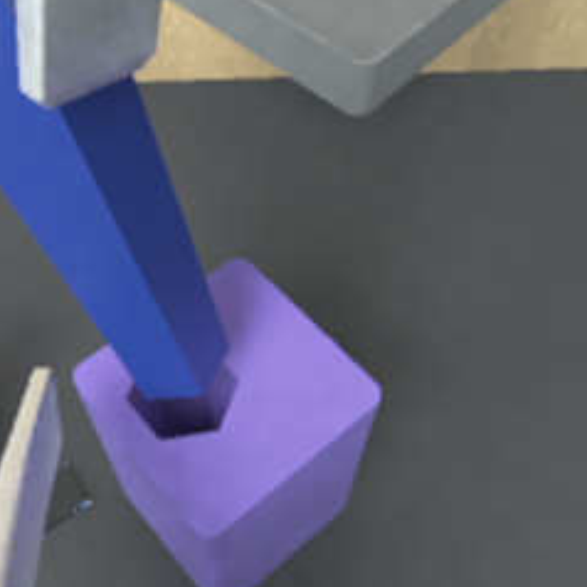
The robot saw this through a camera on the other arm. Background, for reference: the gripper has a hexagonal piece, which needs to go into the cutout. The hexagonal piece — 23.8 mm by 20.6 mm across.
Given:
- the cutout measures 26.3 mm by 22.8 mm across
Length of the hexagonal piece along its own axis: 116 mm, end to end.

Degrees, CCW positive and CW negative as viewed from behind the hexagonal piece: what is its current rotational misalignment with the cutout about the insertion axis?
-9°

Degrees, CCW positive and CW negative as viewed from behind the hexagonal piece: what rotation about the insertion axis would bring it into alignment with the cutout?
9°

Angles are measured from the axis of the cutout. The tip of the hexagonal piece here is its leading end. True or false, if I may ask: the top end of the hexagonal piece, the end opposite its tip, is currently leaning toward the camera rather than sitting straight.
True

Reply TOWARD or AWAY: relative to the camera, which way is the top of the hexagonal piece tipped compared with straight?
TOWARD

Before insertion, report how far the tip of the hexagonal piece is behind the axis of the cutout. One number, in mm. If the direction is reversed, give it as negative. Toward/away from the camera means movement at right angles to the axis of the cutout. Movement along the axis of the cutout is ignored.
+2.6

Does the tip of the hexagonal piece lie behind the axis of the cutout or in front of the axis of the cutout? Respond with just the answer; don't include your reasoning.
Behind

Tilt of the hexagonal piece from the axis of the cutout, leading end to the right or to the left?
Right

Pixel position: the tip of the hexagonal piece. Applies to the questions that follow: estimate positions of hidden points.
[176, 354]

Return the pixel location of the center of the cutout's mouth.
[182, 389]

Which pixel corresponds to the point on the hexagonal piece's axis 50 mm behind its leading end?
[110, 226]

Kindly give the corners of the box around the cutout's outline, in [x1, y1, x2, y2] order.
[128, 342, 237, 439]

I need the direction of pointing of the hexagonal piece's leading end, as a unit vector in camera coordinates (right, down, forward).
[0.16, 0.44, 0.88]

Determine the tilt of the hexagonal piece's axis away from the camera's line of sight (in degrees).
27°

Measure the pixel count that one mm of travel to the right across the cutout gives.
4.4

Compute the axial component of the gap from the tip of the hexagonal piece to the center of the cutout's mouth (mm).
12.1 mm

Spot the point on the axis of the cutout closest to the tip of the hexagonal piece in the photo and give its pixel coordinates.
[178, 364]

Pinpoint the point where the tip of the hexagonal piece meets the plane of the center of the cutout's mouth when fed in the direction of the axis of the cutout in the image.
[180, 379]

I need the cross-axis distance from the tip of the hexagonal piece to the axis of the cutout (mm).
2.6 mm
